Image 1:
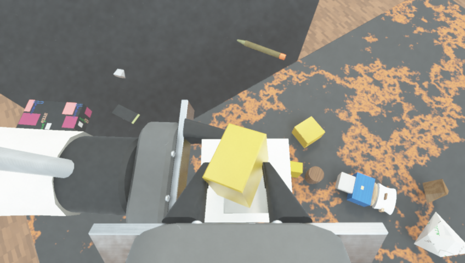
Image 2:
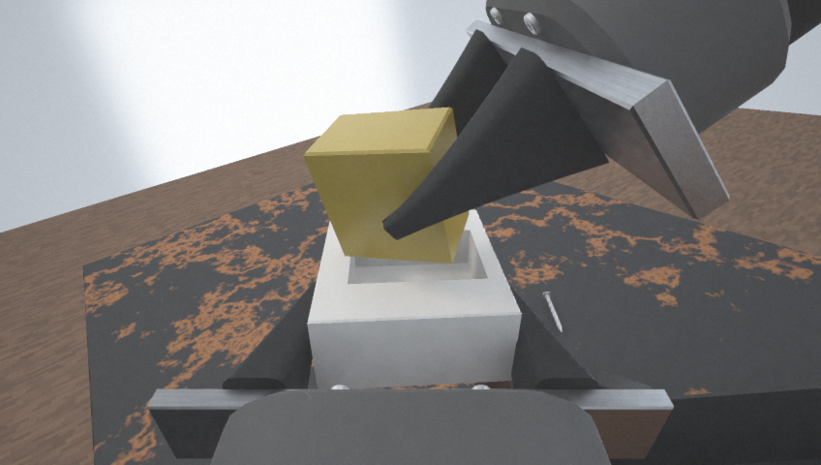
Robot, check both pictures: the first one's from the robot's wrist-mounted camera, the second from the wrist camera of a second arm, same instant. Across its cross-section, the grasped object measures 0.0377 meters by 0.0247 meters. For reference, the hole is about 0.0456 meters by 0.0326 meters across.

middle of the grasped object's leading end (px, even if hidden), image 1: (243, 177)
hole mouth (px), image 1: (245, 181)
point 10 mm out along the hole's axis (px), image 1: (245, 180)
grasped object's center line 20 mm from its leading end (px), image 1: (239, 167)
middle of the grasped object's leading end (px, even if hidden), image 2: (408, 236)
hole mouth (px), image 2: (414, 254)
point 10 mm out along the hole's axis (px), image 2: (414, 229)
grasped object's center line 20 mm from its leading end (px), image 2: (394, 188)
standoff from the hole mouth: 8 mm
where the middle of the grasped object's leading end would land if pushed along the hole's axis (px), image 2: (408, 256)
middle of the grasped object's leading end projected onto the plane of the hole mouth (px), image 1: (243, 178)
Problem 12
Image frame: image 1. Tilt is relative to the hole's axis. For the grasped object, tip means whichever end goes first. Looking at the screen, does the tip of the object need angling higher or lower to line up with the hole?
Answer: Higher
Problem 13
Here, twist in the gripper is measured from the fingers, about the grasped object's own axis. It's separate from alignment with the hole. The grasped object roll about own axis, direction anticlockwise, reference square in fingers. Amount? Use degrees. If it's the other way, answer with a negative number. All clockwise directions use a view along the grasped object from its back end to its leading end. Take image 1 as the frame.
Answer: -24
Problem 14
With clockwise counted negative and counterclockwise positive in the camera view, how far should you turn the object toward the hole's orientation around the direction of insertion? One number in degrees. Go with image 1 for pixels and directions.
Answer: +23°
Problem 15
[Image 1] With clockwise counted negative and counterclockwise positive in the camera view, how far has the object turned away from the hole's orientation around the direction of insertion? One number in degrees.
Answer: -23°
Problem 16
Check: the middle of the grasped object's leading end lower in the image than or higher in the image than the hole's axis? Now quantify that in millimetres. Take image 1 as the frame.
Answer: 2 mm higher
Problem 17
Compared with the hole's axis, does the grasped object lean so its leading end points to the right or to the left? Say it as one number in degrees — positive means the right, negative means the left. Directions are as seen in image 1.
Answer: 9
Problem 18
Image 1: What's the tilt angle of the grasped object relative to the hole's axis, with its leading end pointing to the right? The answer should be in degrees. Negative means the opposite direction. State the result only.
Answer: 9
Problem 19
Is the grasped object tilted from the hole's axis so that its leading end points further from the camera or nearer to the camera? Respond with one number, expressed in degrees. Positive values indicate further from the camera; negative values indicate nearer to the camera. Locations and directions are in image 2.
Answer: 10
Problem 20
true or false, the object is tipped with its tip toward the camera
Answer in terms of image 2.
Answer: false
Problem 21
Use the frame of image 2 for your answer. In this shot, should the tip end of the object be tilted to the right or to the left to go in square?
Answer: It should be tilted to the left.
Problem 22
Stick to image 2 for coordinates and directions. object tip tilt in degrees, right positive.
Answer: 12
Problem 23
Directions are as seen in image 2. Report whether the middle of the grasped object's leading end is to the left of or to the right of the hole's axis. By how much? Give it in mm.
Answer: 2 mm left
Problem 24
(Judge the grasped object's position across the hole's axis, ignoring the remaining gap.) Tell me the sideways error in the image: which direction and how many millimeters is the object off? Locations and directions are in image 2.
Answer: Left, 2 mm
